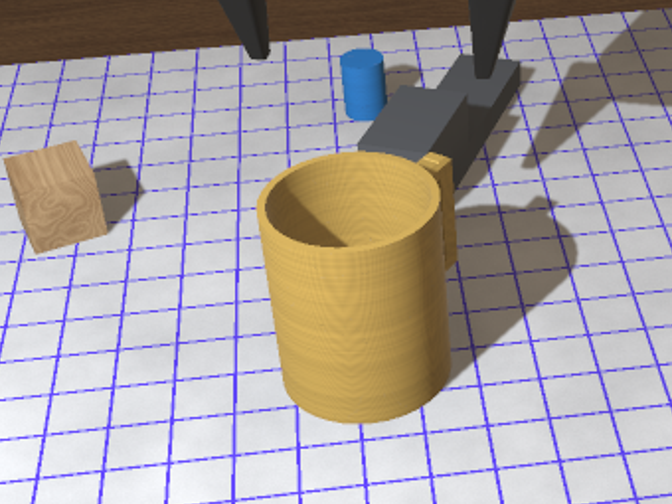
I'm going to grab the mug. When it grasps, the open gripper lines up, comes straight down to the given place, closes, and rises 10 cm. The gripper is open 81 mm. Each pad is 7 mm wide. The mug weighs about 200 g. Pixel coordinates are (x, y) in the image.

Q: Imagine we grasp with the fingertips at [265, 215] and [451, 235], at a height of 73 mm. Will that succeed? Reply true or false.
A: true
